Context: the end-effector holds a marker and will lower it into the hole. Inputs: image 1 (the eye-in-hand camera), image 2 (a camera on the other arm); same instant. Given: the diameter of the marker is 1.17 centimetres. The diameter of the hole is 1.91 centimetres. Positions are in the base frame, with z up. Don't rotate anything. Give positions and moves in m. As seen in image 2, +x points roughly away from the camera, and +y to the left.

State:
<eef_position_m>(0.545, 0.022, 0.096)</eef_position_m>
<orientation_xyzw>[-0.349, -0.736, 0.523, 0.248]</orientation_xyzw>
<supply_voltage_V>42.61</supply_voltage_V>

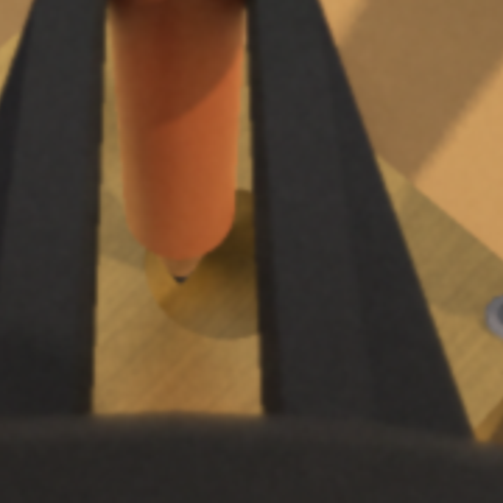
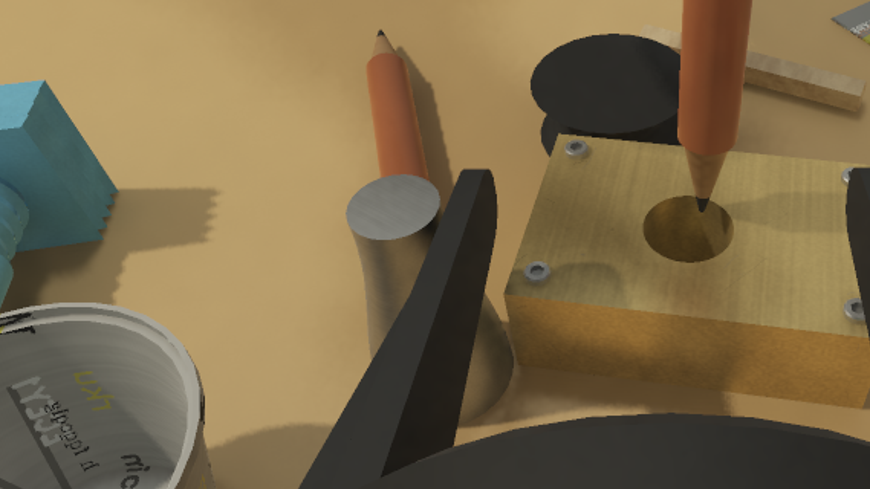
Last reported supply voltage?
42.61 V
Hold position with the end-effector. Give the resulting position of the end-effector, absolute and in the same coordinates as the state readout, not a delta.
(0.545, 0.022, 0.096)
